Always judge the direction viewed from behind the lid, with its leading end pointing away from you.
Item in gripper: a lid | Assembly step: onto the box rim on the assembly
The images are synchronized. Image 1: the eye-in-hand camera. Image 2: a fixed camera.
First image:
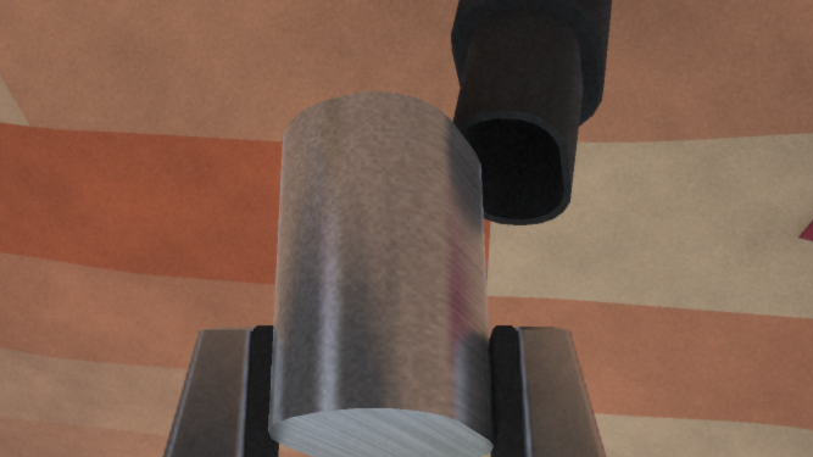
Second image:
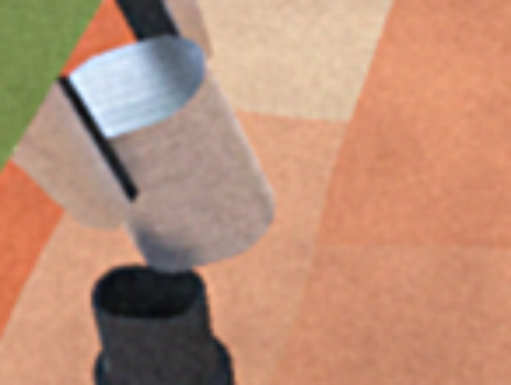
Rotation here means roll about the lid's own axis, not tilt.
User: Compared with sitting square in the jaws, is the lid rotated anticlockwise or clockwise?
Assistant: anticlockwise
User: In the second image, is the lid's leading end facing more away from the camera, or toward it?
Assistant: away
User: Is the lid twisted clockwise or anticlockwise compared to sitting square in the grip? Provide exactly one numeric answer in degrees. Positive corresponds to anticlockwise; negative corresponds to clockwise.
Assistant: 27
